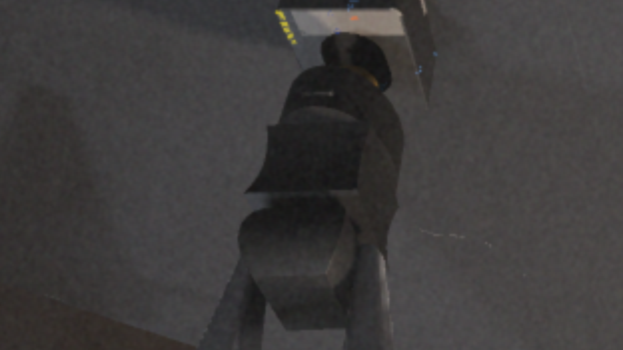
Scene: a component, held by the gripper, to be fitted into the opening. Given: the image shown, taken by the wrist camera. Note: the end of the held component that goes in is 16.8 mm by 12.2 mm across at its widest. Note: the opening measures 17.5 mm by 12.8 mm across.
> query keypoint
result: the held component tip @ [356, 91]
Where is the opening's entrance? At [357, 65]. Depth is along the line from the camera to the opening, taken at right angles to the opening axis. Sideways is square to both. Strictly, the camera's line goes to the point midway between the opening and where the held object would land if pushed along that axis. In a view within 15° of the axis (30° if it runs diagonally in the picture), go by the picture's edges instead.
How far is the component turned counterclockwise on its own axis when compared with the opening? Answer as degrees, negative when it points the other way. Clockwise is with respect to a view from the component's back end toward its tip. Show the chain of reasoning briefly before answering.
Across its tip, its midline runs from [332, 91] to [379, 90]
Matched to the opening, that would run from [332, 91] to [379, 90]
So it's rolled about 0°
Answer: 0
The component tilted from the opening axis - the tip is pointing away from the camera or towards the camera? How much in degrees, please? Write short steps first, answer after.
If it were straight, the component would be seen about 49° from end-on
It's seen about 42° from end-on
Its back end leans 49 - 42 = 7° towards the camera, so its tip points away from the camera
Answer: 7° away
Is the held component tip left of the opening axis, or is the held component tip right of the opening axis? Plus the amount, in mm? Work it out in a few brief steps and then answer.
Tip at [356, 91], opening at [357, 65]
Gap along the axis ≈ 4.7 mm
Pushed straight in, it lands at [360, 74]
Its miss has a component of 4.9 px right
Scale that way ≈ 5.23 px/mm
Offset = 4.9 / 5.23 = 0.9 mm
Answer: 0.9 mm right
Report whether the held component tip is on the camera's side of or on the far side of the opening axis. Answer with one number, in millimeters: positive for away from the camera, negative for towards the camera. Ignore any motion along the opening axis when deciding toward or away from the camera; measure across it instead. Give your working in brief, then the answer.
Tip at [356, 91], opening at [357, 65]
Gap along the axis ≈ 4.7 mm
Pushed straight in, it lands at [360, 74]
Its miss has a component of 7.8 px away from the camera
Scale that way ≈ 3.35 px/mm
Offset = 7.8 / 3.35 = 2.3 mm
Answer: 2.3
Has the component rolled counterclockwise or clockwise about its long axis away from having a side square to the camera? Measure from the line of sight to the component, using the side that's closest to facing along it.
Counterclockwise
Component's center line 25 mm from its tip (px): [334, 180]
